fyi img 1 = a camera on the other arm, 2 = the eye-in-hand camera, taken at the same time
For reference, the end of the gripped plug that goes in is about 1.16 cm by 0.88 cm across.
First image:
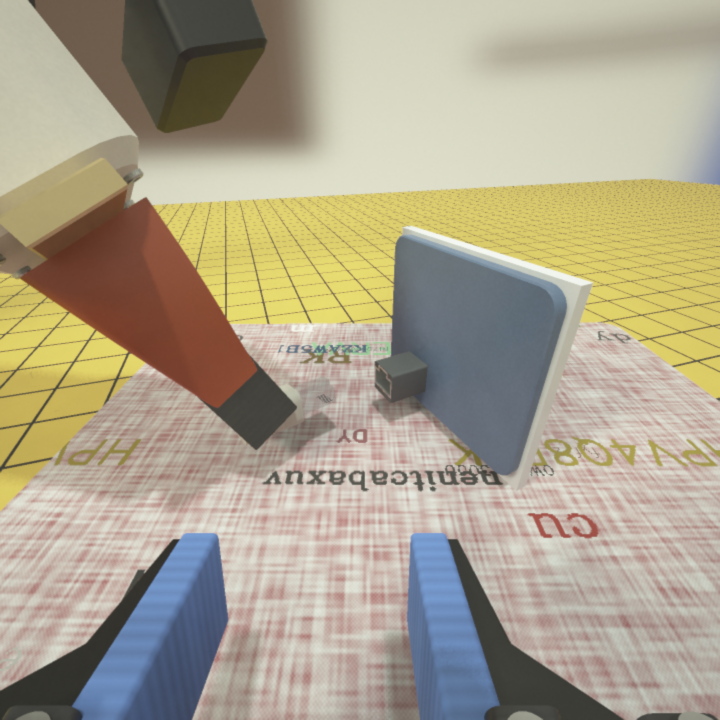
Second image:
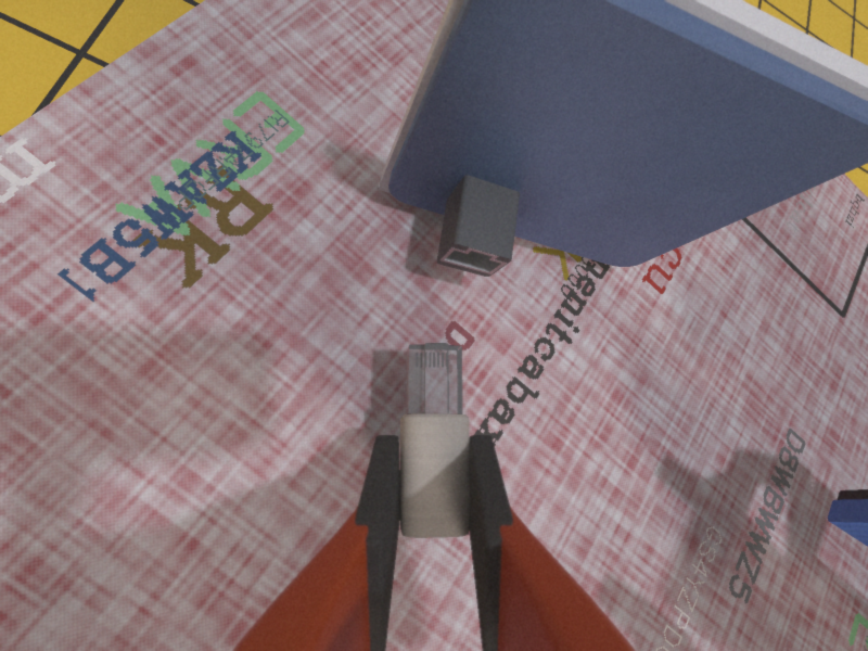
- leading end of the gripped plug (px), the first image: (328,389)
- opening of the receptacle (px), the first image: (382,381)
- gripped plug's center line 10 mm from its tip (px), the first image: (306,397)
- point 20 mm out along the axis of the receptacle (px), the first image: (339,395)
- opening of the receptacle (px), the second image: (472,261)
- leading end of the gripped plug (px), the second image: (433,347)
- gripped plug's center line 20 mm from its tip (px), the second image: (433,439)
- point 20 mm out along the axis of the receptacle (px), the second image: (461,342)
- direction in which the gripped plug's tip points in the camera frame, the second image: [0.00, -0.97, 0.23]
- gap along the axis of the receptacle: 22.5 mm
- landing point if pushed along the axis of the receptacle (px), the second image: (448,255)
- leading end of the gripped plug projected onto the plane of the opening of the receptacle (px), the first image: (375,375)

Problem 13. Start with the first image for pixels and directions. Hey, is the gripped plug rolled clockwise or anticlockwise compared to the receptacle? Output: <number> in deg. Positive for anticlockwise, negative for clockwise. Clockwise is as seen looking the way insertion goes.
10.6

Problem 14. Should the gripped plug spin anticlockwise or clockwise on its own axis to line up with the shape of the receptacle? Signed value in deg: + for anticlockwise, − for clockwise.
-10.6

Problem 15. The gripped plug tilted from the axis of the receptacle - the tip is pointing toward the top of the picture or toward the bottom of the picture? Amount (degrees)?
4.2 degrees up

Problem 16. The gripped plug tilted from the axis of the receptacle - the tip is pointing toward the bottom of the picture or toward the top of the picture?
up

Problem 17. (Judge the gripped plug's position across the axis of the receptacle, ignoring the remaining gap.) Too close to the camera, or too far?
Too far.

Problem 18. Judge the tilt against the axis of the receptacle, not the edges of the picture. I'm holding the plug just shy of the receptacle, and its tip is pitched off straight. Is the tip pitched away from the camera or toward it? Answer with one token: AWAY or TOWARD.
AWAY

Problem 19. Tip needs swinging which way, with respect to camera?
Toward the camera.

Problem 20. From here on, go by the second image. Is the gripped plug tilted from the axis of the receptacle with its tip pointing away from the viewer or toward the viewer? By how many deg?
1.2 degrees toward

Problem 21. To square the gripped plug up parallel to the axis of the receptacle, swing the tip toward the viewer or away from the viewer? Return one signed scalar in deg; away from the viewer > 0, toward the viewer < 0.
1.2
